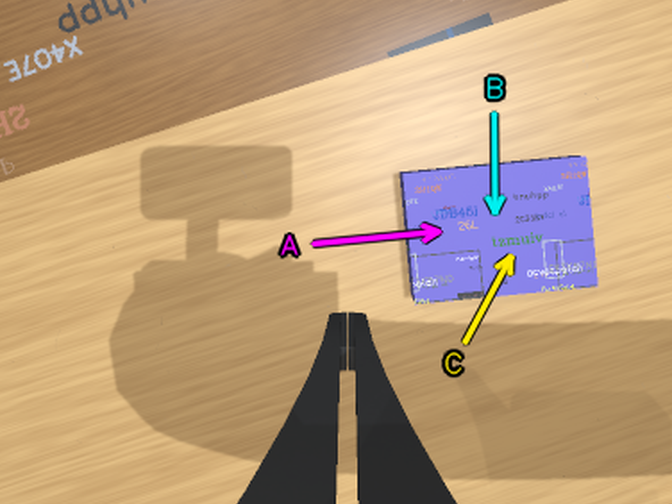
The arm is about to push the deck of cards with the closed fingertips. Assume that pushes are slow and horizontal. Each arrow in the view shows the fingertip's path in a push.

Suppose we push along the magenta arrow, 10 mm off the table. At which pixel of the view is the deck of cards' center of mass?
(495, 227)

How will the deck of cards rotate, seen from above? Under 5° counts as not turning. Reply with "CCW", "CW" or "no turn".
no turn
